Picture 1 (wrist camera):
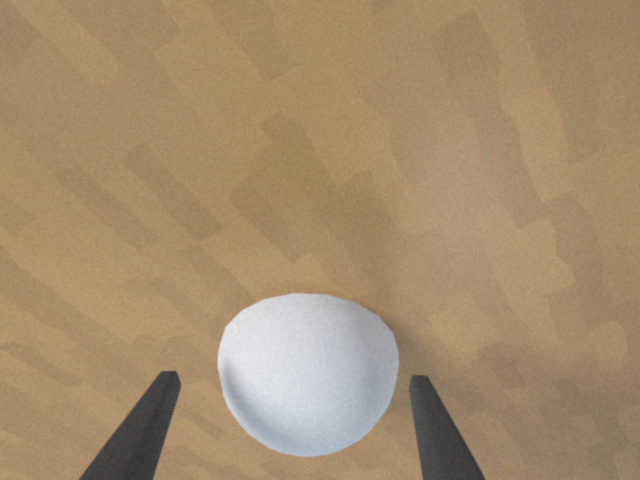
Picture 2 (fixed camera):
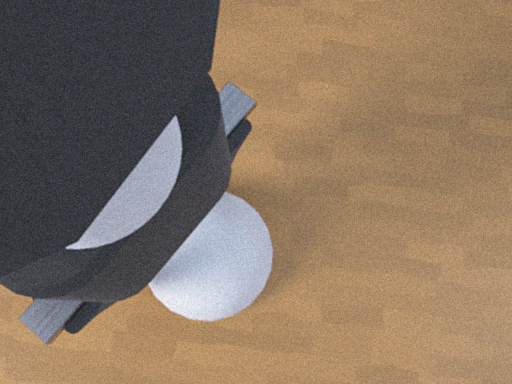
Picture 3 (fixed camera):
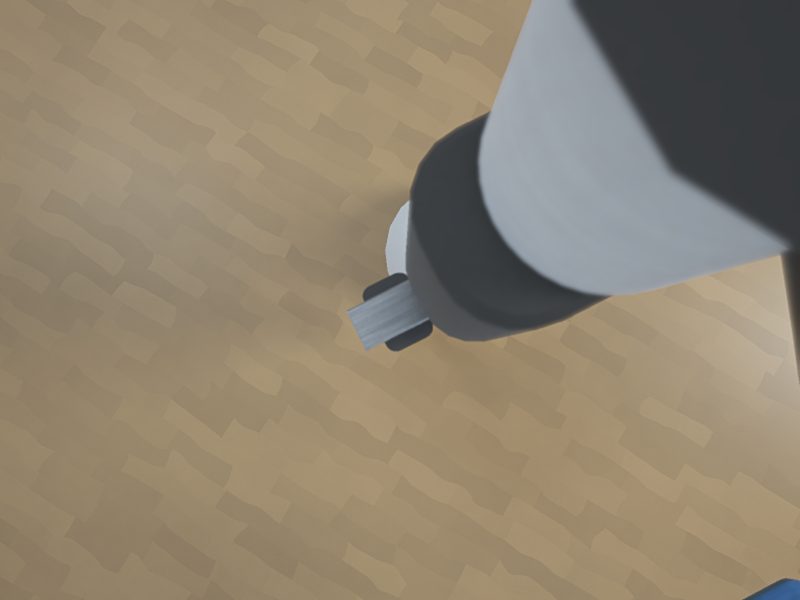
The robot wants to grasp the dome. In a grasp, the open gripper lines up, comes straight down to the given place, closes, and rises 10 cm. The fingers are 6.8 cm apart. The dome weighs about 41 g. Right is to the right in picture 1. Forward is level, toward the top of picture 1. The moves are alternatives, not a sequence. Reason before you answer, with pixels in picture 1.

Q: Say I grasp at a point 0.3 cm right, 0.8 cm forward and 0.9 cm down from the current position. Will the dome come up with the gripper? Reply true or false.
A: Open fingertips: (194, 336) and (420, 339)
Their height above the table: 1.3 cm
Way in: clear.
The fingers overlap it by 1.0 cm from their tips.
They meet a corner or a slope.
That's too steep for friction to hold.
Answer: false

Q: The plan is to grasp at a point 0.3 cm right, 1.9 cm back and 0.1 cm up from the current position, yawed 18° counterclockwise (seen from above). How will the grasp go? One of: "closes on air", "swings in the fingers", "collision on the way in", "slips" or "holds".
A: Open fingertips: (211, 433) and (411, 401)
Their height above the table: 2.3 cm
Way in: clear.
The fingers overlap it by 0.9 cm from their tips.
They meet a corner or a slope.
That's too steep for friction to hold.
Answer: slips

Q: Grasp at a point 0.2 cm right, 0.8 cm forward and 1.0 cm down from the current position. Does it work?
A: Open fingertips: (191, 335) and (416, 338)
Their height above the table: 1.3 cm
Way in: clear.
The fingers overlap it by 1.0 cm from their tips.
They meet a corner or a slope.
That's too steep for friction to hold.
Answer: No.

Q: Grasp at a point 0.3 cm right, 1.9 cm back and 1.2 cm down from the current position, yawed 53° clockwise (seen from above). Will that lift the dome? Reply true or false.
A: Open fingertips: (240, 327) and (363, 425)
Their height above the table: 1.0 cm
Way in: clear.
The fingers overlap it by 2.2 cm from their tips.
Width at the pads: 6.0 cm
Once gripped, the pads press on it about 20° from head-on.
Weight: about 41 g
Center of mass: (307, 386), 0.1 cm horizontally from the middle of where it's gripped
The pads can hold that.
Answer: true
